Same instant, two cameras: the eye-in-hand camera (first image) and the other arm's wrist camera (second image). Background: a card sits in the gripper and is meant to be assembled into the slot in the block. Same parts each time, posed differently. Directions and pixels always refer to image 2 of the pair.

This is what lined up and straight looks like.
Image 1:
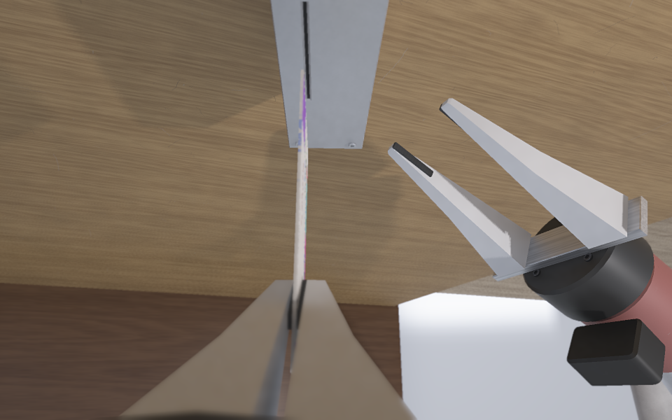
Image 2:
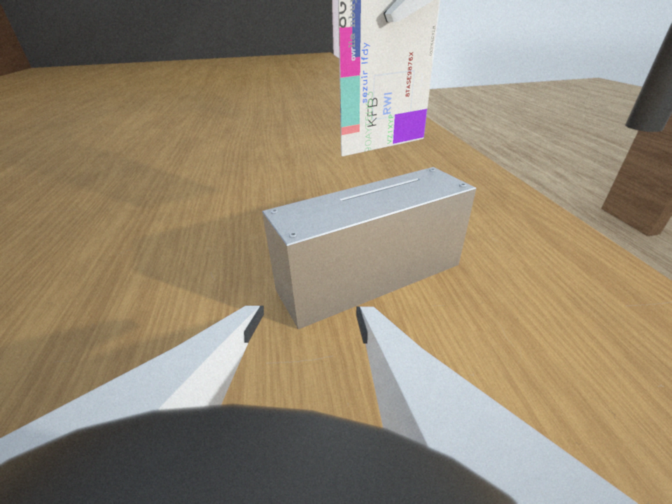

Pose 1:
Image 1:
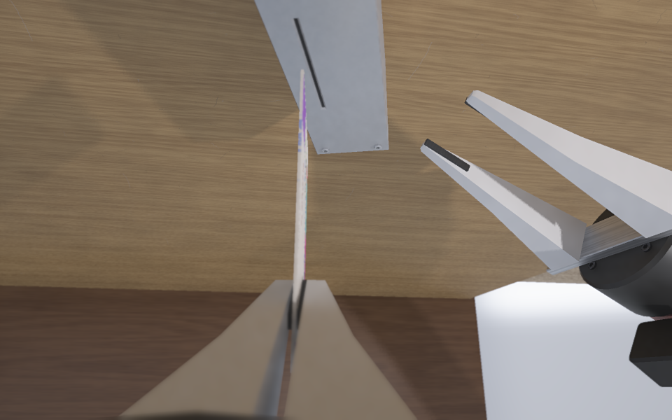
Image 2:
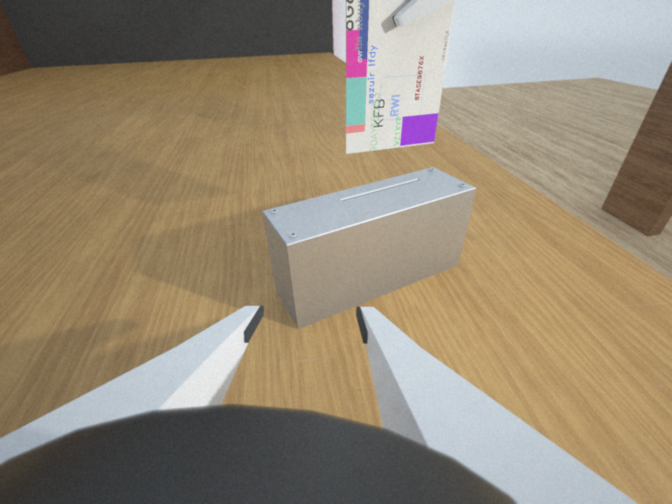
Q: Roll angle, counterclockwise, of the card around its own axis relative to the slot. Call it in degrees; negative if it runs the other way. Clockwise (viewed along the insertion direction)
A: -10
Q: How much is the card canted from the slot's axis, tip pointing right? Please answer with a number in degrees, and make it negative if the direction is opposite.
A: -1
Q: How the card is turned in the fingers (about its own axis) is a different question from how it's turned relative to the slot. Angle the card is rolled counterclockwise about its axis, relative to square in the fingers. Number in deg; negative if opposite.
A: 0
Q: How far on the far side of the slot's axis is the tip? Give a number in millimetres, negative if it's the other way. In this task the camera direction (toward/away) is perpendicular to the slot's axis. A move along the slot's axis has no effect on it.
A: 3.7
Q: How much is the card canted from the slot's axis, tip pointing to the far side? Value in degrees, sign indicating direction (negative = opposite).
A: 0

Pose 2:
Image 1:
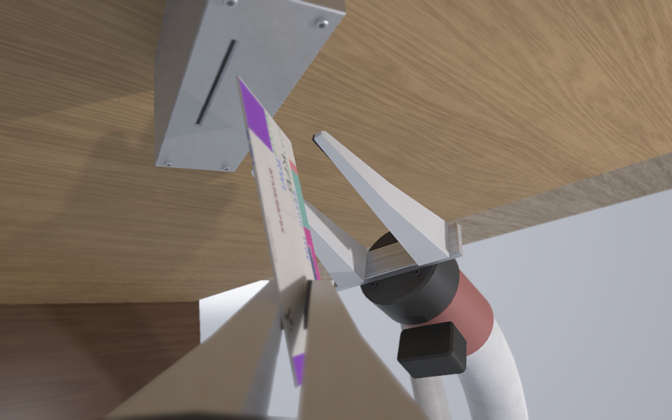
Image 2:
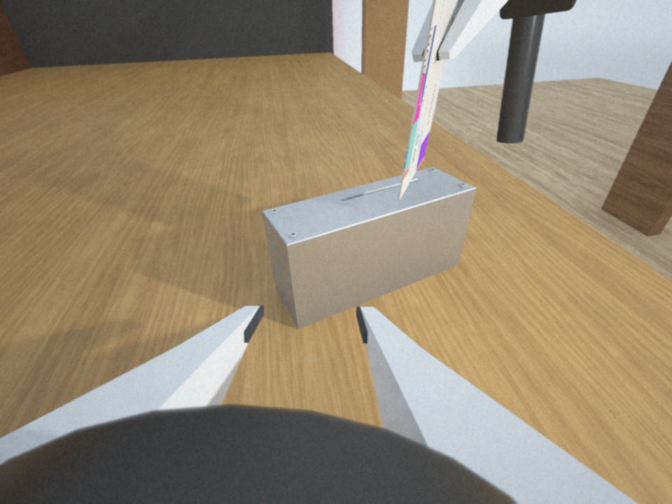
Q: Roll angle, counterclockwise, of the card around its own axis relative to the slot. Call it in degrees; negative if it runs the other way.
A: 38
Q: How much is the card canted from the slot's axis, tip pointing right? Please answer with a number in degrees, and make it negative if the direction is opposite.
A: -4
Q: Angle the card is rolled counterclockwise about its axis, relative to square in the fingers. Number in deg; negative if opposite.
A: 13
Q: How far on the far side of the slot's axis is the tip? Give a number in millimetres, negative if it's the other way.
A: -7.5
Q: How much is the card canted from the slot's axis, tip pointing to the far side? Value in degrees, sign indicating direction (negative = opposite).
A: 5

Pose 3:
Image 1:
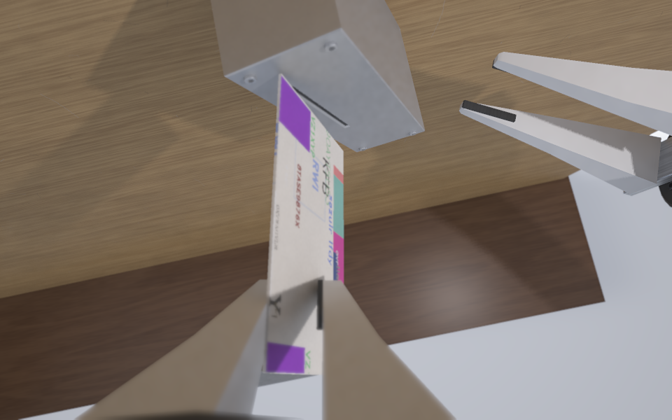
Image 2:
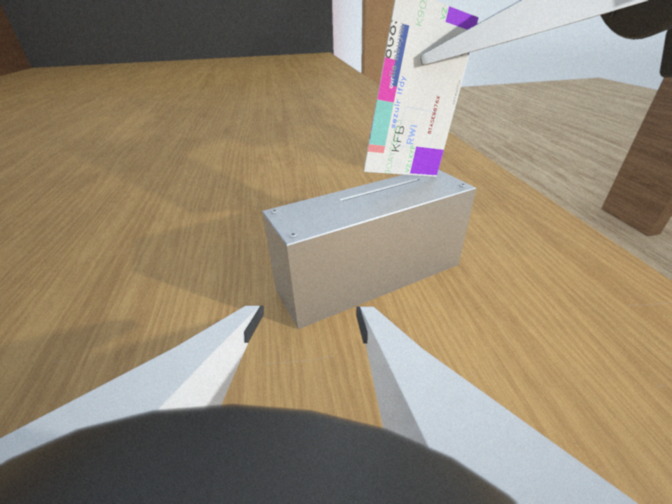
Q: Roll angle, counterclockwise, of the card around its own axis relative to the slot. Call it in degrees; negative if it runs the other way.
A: -2
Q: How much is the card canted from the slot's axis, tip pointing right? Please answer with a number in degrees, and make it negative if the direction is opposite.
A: -8
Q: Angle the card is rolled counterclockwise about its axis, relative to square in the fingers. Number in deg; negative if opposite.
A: 23
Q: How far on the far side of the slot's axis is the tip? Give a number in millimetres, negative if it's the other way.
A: 6.7
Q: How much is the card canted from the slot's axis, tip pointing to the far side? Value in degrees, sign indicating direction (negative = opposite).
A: -14

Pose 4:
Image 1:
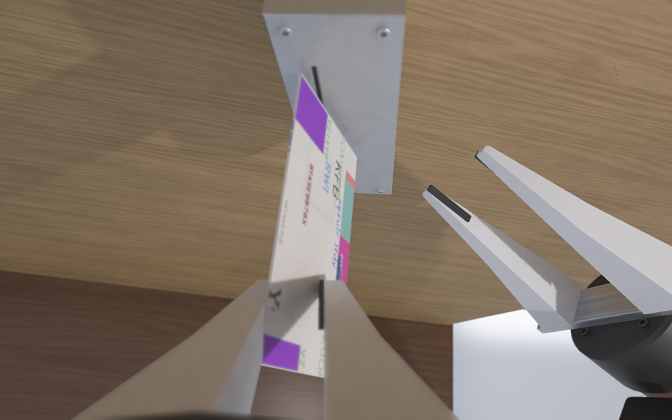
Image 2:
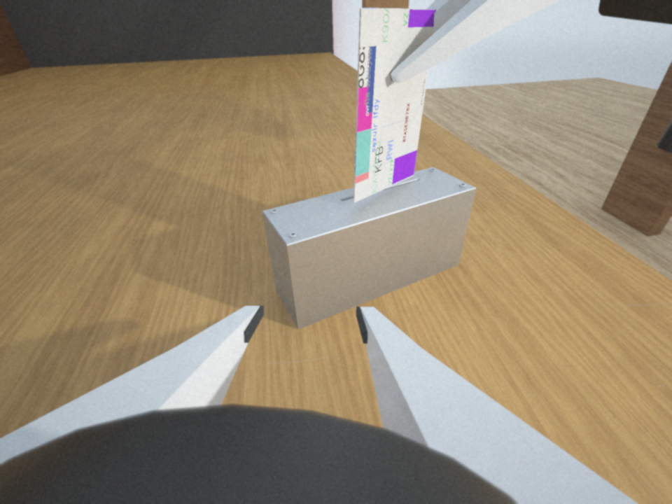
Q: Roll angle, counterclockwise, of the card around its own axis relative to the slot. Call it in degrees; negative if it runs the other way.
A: 16
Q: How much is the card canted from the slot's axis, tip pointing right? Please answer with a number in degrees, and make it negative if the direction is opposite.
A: -2
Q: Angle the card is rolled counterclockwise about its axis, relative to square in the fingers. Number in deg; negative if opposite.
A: 23
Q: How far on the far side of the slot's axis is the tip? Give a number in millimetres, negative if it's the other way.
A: -3.0
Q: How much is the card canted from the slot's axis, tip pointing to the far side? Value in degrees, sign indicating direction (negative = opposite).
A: -1

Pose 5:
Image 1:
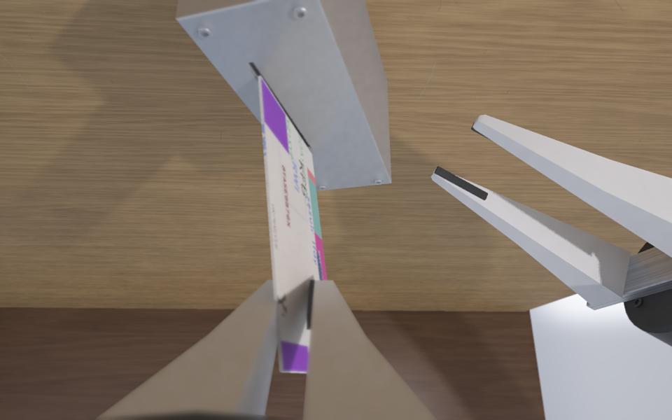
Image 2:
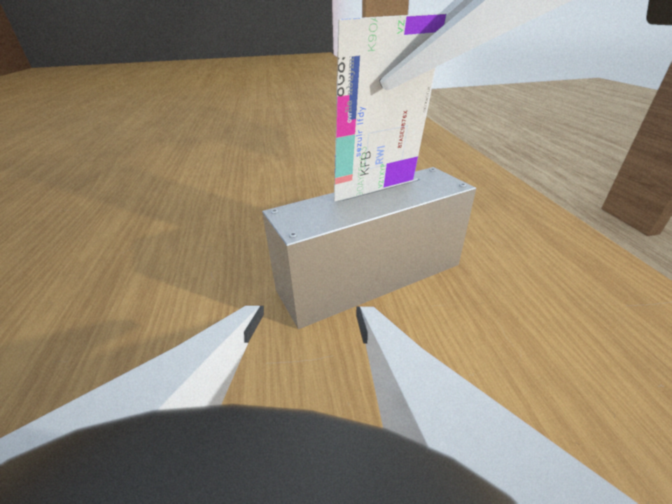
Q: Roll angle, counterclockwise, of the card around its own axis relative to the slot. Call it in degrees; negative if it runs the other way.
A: -1
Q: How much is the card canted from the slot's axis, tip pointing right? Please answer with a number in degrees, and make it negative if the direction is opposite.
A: -4
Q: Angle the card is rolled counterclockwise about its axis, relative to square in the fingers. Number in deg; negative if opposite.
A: 16
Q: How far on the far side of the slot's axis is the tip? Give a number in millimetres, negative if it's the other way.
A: -2.9
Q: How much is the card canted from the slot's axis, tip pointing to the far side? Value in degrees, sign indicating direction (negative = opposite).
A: 6
